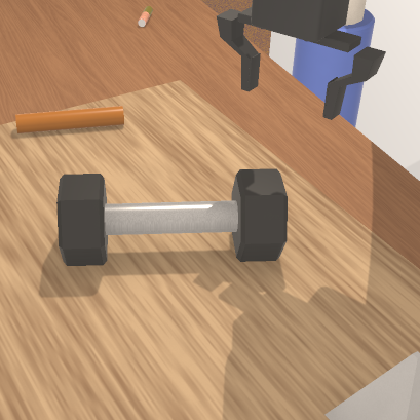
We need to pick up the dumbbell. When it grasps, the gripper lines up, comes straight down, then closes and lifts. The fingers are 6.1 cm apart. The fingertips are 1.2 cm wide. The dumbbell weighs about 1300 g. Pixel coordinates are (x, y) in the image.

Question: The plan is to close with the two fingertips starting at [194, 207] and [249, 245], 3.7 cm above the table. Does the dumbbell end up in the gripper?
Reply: No.
